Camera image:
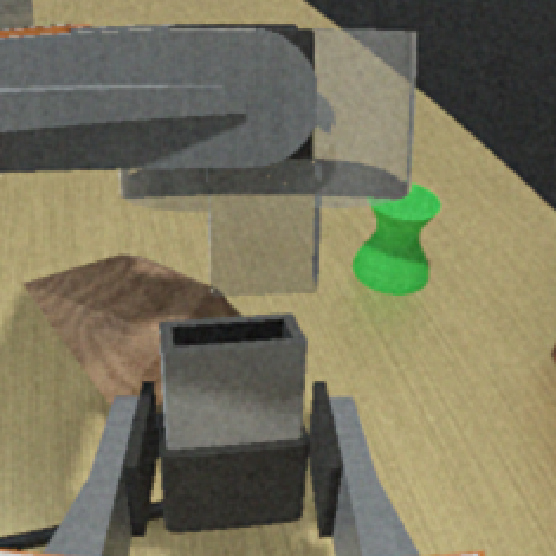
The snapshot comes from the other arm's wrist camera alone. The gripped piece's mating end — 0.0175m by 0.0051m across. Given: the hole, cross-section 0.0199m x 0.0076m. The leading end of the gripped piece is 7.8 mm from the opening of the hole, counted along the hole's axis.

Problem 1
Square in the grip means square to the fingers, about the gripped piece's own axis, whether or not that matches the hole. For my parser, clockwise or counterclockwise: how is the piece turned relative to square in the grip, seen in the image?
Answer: counterclockwise

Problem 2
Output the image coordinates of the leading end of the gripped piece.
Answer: (263, 289)

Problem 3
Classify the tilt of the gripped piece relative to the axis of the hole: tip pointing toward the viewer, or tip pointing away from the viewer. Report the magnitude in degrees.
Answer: Toward, 1 deg

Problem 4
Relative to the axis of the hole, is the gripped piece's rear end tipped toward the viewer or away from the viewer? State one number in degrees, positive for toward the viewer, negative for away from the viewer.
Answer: -1

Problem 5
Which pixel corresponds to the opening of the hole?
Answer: (230, 332)

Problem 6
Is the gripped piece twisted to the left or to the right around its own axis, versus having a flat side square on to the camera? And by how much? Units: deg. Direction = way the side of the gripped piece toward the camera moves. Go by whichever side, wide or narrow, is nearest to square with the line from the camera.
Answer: Right, 7 deg

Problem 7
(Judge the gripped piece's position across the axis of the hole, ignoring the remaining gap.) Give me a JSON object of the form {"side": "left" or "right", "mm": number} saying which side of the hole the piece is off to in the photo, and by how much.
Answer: {"side": "right", "mm": 5.4}

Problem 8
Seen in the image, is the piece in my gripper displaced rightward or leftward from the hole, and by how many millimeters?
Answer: Rightward, 5.4 mm

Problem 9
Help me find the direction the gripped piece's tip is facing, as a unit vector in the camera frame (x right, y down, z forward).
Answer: [0.03, 0.94, 0.34]

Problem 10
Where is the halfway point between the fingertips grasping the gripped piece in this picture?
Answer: (304, 78)

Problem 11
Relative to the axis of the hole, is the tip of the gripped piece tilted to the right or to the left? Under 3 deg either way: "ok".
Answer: ok

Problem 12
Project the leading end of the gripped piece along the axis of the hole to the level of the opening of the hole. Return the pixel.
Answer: (262, 331)

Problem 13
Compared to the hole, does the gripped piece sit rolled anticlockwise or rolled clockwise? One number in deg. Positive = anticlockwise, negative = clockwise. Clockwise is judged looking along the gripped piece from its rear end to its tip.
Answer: -4

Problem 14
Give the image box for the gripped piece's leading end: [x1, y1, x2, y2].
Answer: [212, 281, 315, 297]
